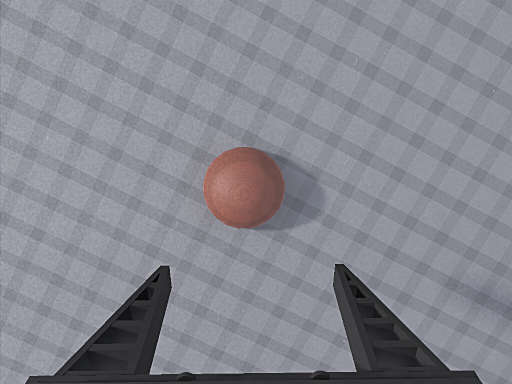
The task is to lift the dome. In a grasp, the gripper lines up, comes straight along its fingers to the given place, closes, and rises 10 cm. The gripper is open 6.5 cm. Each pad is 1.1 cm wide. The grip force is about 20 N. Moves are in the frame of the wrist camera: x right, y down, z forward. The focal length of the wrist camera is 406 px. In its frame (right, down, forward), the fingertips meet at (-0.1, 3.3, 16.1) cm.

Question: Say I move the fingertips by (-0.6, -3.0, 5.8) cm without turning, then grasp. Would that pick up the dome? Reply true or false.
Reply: false

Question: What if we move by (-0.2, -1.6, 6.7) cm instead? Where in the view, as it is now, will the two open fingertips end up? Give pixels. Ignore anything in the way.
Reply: (191, 223) and (307, 222)

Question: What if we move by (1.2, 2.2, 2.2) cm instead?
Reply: (207, 315) and (351, 313)

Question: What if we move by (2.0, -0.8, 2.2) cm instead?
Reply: (225, 249) and (368, 248)

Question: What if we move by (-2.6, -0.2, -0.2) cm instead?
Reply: (103, 271) and (269, 270)
